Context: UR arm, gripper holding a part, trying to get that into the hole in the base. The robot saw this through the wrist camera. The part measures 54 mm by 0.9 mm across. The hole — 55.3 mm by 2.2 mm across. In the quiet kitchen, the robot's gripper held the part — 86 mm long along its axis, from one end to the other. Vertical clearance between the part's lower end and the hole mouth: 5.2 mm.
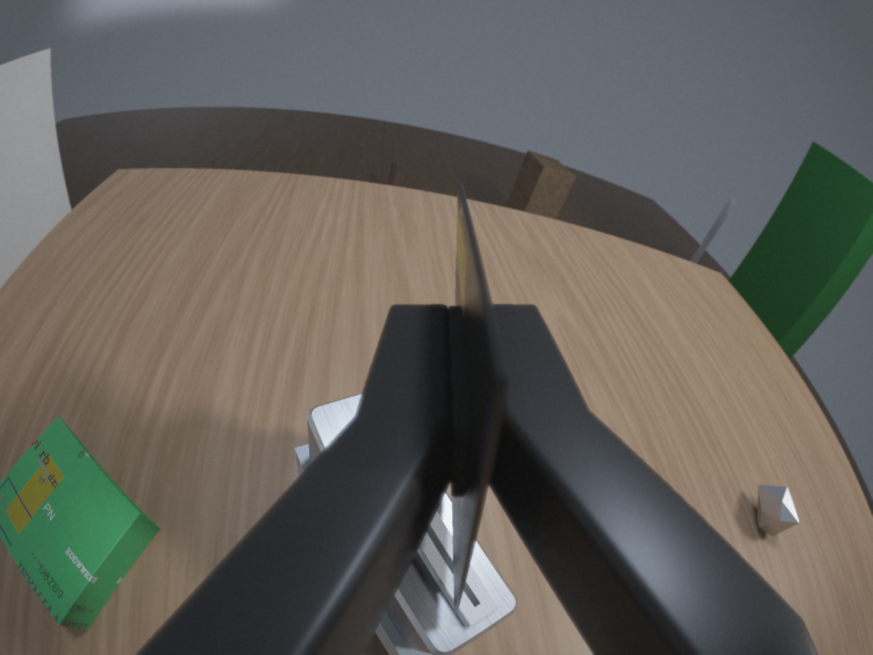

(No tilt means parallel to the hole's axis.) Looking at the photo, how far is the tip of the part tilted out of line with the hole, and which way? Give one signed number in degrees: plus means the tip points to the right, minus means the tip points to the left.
15°
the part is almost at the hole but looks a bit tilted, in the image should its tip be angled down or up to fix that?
its tip should be angled up.
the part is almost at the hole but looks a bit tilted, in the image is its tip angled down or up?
its tip is angled down.
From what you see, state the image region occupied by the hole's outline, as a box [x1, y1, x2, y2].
[383, 454, 480, 607]
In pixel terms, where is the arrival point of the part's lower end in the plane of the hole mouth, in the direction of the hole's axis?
[448, 528]
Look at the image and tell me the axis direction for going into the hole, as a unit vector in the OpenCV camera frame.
[-0.25, 0.70, 0.67]
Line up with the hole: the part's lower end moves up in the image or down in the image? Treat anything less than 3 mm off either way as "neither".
neither
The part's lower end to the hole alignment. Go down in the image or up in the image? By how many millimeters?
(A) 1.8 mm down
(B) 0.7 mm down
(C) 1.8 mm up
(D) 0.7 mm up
B
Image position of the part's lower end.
[453, 524]
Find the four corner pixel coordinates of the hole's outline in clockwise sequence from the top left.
[383, 457], [389, 454], [480, 603], [474, 607]
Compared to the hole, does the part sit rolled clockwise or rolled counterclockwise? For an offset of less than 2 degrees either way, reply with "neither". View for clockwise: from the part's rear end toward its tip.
clockwise
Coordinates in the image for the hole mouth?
[429, 529]
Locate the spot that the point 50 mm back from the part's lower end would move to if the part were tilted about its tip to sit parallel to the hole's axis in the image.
[532, 448]
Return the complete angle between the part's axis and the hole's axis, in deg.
17 degrees
